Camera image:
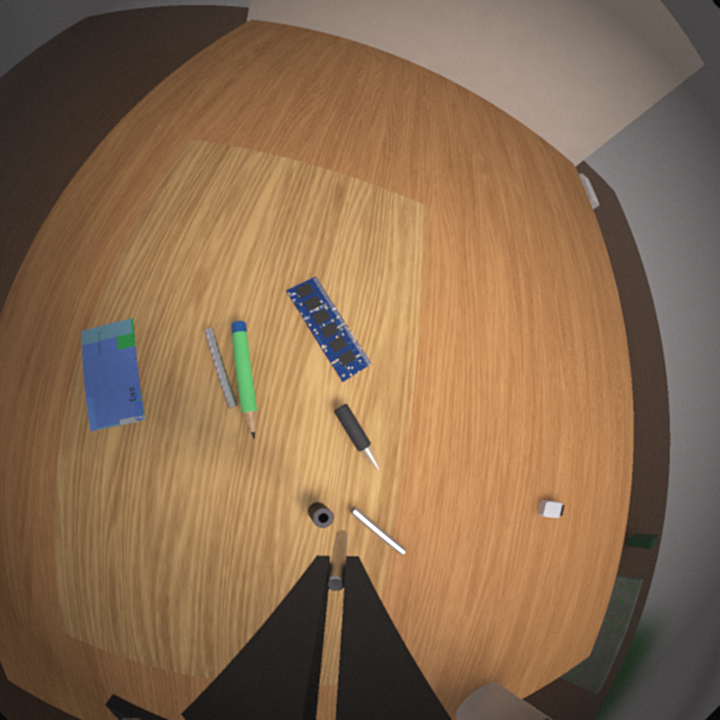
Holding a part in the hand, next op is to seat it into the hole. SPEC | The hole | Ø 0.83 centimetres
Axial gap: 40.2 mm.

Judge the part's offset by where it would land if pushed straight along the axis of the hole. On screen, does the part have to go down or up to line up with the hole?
Up

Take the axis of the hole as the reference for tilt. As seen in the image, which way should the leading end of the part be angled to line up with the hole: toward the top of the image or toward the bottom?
bottom

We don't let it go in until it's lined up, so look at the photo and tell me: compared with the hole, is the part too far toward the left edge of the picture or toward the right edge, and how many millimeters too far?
Toward the right edge, 3 mm

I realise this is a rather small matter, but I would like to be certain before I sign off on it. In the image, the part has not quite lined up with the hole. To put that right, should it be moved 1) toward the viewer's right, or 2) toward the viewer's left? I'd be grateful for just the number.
2
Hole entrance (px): (323,518)
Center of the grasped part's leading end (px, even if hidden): (342,535)
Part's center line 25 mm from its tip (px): (340,550)
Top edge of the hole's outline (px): (323,512)
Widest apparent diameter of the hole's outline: 11 px
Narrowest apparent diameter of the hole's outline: 10 px
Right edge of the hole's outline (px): (328,517)
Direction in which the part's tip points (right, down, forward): [0.00, 0.21, 0.98]
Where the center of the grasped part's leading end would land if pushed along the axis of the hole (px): (327,519)
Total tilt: 19°
